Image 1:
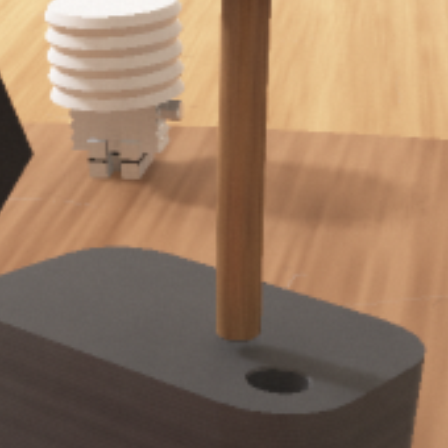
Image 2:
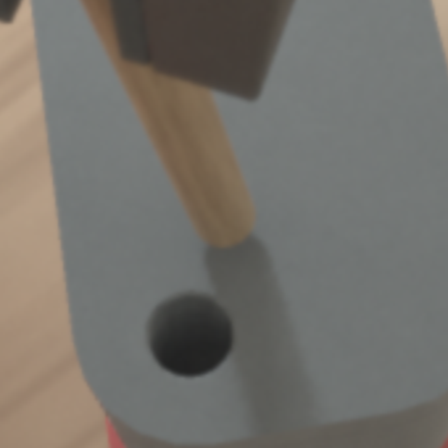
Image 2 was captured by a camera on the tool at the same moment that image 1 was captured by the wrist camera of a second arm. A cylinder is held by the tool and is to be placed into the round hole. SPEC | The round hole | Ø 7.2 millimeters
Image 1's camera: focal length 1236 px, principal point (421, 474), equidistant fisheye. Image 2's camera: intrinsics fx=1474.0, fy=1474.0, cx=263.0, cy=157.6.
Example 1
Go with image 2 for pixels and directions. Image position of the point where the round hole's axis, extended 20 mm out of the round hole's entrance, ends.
(168, 259)

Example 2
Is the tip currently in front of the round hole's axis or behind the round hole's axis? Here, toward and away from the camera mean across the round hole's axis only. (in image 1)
behind

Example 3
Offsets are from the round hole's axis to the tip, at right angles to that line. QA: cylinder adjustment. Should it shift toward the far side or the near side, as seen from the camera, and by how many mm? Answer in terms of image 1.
Near side, 8.7 mm

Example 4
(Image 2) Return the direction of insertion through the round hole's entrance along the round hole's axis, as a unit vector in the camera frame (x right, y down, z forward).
[0.03, 0.38, 0.92]

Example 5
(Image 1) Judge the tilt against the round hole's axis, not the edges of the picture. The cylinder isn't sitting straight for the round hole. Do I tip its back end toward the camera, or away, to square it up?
Away

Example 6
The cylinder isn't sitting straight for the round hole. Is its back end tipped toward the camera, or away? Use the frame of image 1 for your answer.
Toward

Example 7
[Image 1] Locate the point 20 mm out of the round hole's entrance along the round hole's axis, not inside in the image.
(296, 212)

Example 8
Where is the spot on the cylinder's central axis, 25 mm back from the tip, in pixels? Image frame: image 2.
(170, 95)

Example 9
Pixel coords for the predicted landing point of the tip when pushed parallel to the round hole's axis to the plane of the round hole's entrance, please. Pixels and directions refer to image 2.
(225, 225)

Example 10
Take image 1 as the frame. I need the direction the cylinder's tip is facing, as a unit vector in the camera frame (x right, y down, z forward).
[-0.08, 0.85, 0.52]

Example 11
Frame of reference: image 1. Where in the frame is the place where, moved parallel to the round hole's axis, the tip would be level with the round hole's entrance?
(237, 347)

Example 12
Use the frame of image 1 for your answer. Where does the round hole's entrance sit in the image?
(278, 379)

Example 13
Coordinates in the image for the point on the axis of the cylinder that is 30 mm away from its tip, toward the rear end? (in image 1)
(243, 90)

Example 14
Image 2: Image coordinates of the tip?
(224, 218)

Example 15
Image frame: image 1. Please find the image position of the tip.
(238, 333)

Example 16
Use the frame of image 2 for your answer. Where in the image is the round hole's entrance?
(190, 334)
